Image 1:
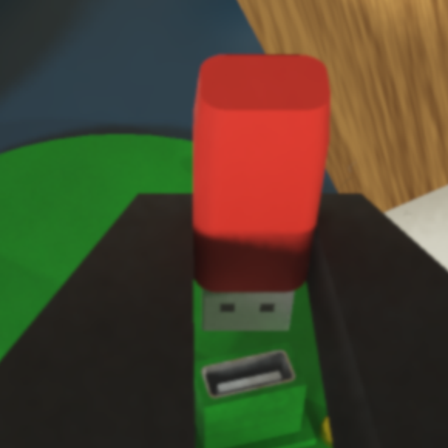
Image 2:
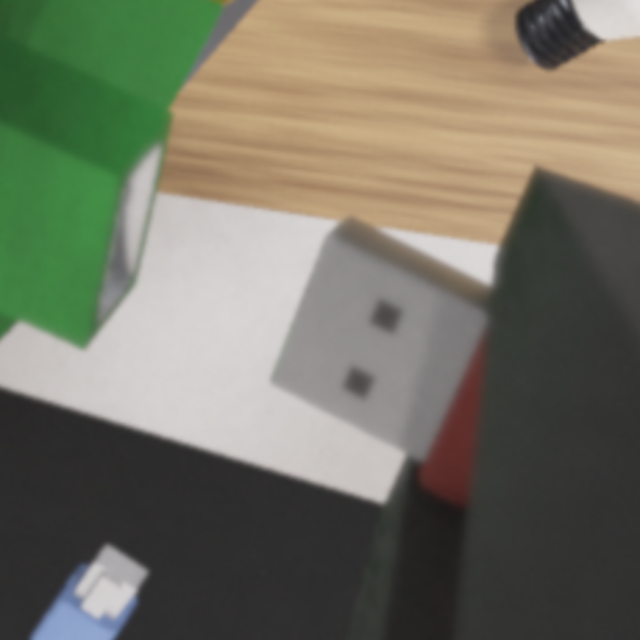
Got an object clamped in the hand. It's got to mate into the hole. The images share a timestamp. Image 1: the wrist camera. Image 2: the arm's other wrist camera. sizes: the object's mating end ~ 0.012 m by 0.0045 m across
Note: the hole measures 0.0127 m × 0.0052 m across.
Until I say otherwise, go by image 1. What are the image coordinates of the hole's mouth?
(248, 373)
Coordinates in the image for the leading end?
(244, 318)
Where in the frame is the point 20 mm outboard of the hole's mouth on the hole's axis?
(253, 287)
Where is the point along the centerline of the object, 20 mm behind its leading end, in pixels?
(252, 225)
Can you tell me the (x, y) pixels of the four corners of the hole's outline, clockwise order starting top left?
(202, 368), (283, 351), (293, 378), (211, 397)
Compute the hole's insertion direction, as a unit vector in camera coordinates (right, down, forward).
[0.01, 0.67, 0.74]
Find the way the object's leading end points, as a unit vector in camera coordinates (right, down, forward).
[0.00, 0.63, 0.78]
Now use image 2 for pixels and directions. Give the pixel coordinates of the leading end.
(307, 298)
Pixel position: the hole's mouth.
(128, 234)
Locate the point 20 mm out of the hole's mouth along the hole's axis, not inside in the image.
(399, 358)
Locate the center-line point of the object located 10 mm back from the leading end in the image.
(440, 366)
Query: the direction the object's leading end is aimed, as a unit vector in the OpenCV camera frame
[-0.89, -0.45, 0.10]
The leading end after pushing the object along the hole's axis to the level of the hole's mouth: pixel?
(135, 220)
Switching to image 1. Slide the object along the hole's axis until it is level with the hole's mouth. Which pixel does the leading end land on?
(241, 370)
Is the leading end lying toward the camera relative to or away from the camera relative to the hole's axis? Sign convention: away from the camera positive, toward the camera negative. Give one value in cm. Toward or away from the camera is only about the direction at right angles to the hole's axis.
0.05
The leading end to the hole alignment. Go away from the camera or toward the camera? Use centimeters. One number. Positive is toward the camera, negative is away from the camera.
0.05
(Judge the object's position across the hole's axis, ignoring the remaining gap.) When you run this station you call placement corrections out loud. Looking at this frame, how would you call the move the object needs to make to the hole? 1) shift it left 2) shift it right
2
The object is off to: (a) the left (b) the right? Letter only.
a
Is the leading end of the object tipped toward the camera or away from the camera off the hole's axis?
away
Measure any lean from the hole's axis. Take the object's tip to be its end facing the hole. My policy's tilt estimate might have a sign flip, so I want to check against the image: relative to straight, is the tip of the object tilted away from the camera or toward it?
The tip is tilted away from the camera.
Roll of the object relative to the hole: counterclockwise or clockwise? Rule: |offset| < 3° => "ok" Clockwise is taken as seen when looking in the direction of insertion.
clockwise
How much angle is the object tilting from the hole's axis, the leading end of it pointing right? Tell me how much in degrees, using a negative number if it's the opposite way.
-1
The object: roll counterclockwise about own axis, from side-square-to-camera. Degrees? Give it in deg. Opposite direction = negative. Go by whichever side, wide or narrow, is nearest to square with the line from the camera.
6
